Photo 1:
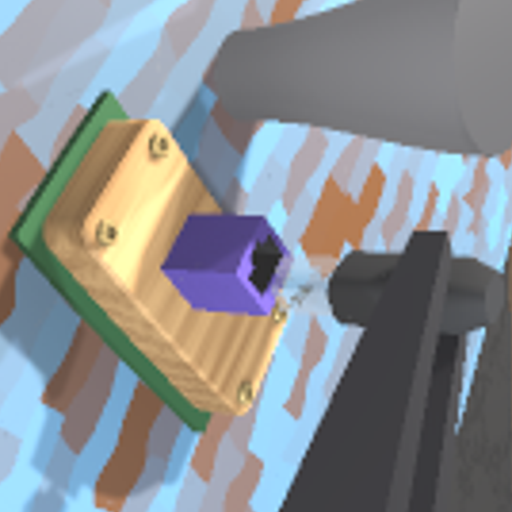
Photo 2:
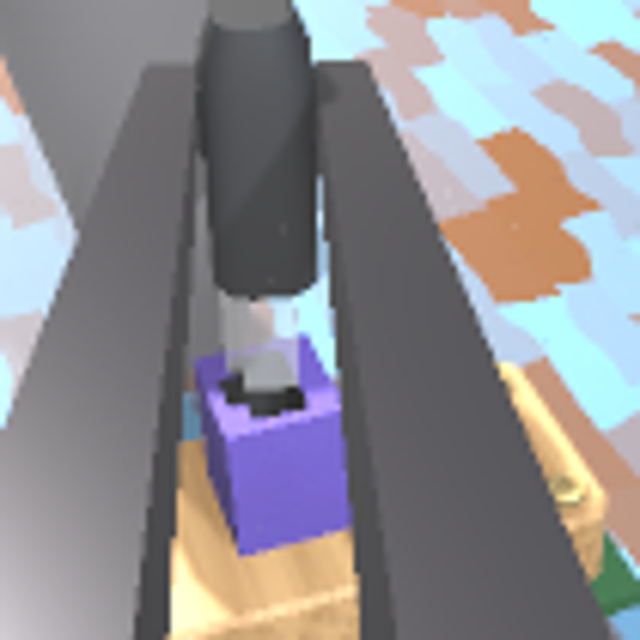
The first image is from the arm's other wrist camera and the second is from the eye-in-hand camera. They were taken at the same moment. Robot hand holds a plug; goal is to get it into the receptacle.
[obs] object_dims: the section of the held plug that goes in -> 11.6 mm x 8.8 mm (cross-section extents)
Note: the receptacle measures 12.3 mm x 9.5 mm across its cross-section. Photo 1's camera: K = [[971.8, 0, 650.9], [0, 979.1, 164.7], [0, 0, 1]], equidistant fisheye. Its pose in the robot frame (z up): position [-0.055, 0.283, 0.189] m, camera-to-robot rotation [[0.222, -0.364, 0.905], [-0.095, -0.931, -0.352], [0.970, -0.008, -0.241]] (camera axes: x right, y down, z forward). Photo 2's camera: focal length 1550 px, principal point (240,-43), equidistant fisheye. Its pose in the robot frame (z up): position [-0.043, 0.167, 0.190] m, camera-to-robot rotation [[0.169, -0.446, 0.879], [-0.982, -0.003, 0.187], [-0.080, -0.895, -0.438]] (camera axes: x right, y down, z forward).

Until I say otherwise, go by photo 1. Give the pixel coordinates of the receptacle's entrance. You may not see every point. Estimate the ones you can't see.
(265,266)
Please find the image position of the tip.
(287,282)
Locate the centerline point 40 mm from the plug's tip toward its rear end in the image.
(453,294)
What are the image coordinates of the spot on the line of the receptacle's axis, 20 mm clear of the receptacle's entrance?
(340,269)
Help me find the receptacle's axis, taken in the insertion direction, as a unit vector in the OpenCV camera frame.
[-0.97, 0.01, 0.24]
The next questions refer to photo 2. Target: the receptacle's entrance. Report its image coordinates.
(267,384)
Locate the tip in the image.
(271,358)
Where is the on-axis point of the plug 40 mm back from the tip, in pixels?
(255,79)
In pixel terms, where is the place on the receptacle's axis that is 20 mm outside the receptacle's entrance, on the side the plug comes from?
(255,261)
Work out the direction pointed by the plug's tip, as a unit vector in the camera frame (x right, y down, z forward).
[0.05, 0.90, 0.43]
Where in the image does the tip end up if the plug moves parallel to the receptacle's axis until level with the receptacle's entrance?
(276,405)
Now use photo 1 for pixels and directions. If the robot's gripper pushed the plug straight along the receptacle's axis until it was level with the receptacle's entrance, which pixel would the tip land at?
(258,281)
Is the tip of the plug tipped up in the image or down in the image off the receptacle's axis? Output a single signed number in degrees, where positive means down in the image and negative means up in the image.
-0.9
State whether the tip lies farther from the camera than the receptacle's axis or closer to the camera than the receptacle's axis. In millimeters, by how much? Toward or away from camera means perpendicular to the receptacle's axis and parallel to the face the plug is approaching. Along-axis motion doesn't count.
Closer, 2.6 mm
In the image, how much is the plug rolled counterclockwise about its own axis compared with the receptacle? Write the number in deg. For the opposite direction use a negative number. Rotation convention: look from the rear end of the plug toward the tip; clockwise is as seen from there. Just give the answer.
-16.3
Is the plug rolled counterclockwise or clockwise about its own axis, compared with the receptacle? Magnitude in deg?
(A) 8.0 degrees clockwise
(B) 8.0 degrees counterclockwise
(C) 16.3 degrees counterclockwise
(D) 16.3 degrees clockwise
D
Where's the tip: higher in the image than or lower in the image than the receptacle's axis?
Lower
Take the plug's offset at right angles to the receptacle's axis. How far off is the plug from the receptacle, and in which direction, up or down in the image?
3.4 mm down
